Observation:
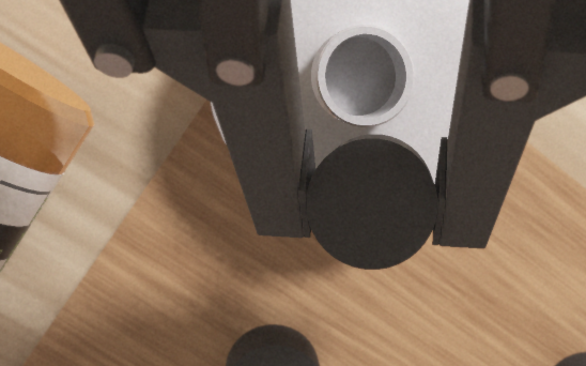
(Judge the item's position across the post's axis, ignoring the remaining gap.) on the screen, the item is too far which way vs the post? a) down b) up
a
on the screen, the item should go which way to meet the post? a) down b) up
b
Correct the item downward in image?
No
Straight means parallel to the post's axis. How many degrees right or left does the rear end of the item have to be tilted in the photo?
10° right.
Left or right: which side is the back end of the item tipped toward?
Left
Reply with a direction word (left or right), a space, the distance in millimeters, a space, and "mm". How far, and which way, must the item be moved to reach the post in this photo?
left 1.1 mm
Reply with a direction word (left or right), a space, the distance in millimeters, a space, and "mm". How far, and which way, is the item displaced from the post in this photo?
right 1.1 mm
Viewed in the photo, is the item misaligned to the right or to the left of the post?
Right
